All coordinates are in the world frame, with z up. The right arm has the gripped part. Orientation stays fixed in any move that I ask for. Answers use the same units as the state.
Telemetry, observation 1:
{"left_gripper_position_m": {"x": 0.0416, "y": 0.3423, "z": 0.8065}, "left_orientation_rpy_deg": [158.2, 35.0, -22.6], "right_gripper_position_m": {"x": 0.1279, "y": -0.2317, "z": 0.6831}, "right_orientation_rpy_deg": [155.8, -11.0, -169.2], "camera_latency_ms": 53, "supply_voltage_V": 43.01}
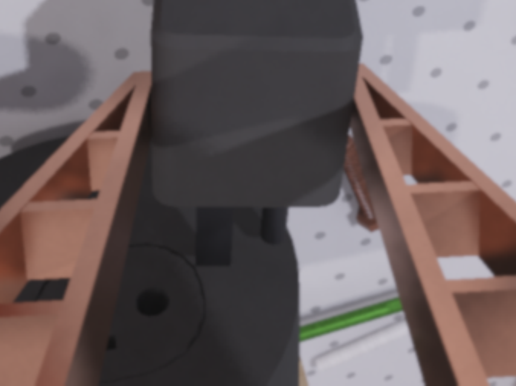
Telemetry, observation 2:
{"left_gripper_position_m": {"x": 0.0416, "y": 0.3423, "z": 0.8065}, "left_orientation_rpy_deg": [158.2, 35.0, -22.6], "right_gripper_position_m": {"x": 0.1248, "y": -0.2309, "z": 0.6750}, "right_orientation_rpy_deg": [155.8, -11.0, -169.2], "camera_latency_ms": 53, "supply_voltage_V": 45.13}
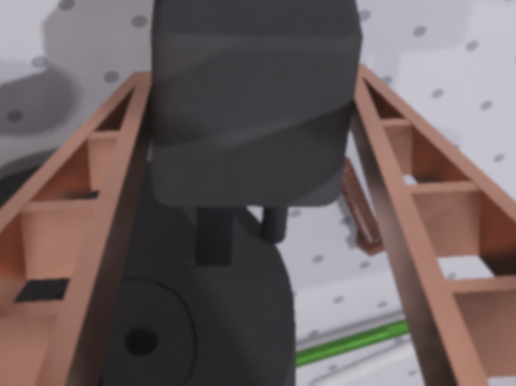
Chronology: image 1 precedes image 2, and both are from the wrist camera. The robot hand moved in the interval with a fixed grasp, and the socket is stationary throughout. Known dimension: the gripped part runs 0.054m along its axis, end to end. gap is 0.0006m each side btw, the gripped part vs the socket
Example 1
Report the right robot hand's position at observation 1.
{"x": 0.1279, "y": -0.2317, "z": 0.6831}
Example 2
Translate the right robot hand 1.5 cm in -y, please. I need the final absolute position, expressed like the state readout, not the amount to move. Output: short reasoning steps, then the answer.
Now at {"x": 0.1248, "y": -0.2309, "z": 0.6750}
Move by {"x": 0.0000, "y": -0.0150, "z": 0.0000}
x: 0.1248 + 0.0000 = 0.1248
y: -0.2309 - 0.0150 = -0.2459
z: 0.6750 + 0.0000 = 0.6750
So: {"x": 0.1248, "y": -0.2459, "z": 0.6750}
